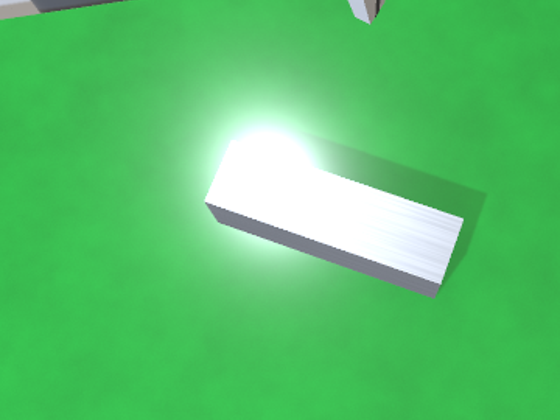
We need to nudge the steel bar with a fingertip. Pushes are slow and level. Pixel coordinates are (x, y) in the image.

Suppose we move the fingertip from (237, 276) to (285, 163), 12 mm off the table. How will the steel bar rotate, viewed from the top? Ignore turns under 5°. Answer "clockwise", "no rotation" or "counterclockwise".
clockwise
